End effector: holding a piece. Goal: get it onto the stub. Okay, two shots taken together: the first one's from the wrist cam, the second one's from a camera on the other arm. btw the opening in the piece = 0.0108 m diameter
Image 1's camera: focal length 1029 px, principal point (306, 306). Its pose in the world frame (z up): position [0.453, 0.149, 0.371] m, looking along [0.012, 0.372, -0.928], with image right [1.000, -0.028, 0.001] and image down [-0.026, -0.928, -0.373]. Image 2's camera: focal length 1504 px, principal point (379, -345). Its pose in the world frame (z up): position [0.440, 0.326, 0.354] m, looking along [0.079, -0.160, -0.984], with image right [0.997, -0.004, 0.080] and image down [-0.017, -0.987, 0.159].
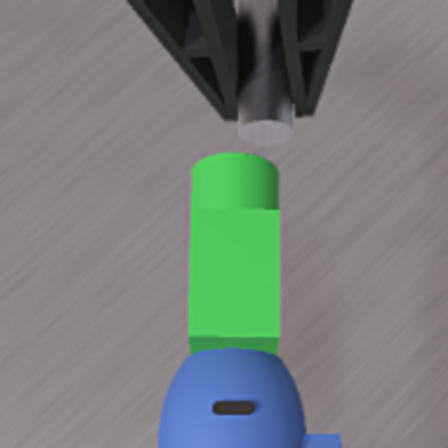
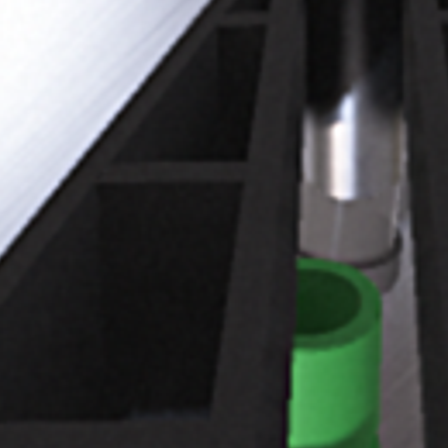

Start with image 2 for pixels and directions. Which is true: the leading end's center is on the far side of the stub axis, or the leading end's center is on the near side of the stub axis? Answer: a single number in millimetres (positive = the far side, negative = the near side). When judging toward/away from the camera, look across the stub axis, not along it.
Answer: -6.7
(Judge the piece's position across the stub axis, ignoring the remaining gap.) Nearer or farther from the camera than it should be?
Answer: nearer
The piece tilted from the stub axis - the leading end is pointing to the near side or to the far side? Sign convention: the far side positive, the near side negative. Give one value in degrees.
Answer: +2
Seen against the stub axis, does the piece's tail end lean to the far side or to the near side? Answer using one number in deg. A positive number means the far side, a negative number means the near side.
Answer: -2
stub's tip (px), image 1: (265, 133)
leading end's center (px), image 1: (235, 171)
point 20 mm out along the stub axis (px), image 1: (267, 236)
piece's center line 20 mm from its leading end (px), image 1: (234, 280)
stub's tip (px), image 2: (354, 170)
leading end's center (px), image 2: (308, 301)
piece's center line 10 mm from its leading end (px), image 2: (307, 388)
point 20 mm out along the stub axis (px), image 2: (354, 337)
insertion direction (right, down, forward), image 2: [0.00, -0.97, -0.24]
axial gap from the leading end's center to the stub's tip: 10.4 mm
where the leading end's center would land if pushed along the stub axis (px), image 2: (307, 209)
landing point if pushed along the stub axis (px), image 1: (235, 117)
